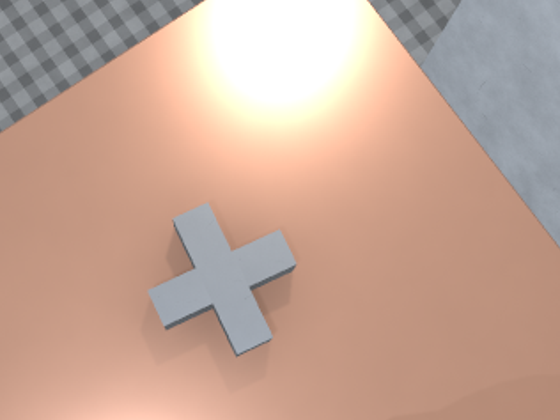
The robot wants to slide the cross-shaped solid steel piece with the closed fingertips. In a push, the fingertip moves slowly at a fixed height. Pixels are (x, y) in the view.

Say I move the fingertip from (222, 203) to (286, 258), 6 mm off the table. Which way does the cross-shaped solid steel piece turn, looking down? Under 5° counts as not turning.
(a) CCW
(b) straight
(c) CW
c
